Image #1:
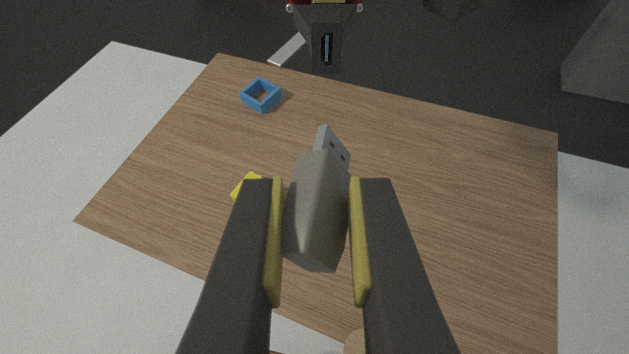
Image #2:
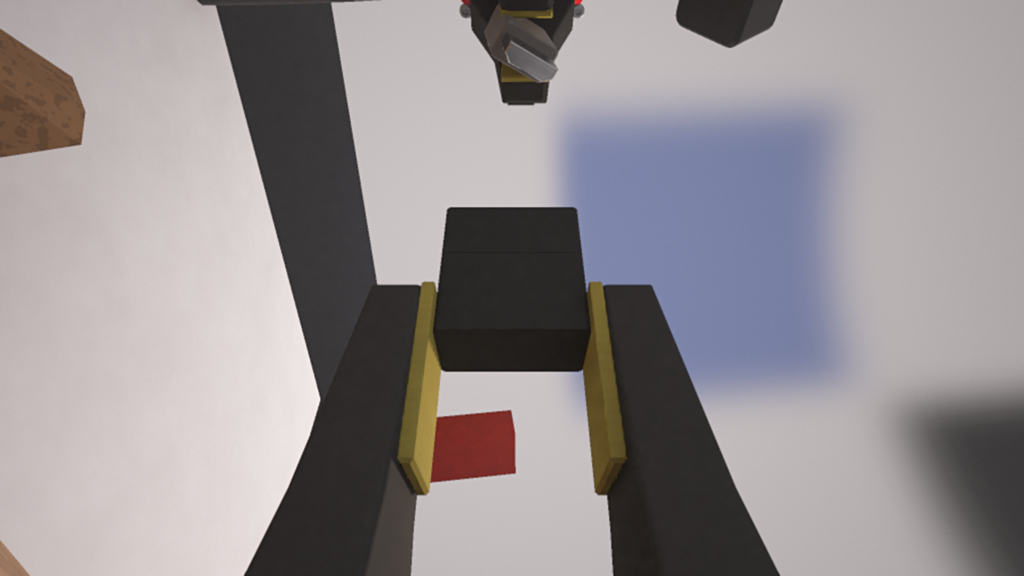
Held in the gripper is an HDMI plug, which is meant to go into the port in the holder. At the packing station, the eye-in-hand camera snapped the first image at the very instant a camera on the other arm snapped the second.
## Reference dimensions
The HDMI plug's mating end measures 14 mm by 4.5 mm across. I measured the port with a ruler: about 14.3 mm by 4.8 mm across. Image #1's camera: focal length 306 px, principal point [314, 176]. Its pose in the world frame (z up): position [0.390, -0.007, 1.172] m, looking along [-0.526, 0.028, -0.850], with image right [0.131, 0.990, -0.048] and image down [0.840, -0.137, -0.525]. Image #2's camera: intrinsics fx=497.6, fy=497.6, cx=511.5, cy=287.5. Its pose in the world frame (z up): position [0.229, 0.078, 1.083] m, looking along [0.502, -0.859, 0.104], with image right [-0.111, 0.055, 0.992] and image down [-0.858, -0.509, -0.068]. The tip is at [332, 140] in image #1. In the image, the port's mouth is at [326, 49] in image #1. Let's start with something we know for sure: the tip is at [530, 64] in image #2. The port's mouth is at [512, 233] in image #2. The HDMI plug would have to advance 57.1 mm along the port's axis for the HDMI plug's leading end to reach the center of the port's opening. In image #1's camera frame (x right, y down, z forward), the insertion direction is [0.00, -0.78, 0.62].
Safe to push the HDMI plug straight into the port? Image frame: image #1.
No. Tilt the HDMI plug's rear end 11.7° to the right and 6.6° toward the viewer, pivoting on its tip. Twist it 31.2° clockwise, as seen from its rear end. Shift the HDMI plug 1 mm to the left and 5 mm away from the viewer. Then slide it straight in.
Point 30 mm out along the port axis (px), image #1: [328, 95]
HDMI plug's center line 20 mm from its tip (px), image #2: [519, 41]
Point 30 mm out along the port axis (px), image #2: [512, 131]
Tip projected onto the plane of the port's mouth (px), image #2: [538, 232]
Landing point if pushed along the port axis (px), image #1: [327, 38]
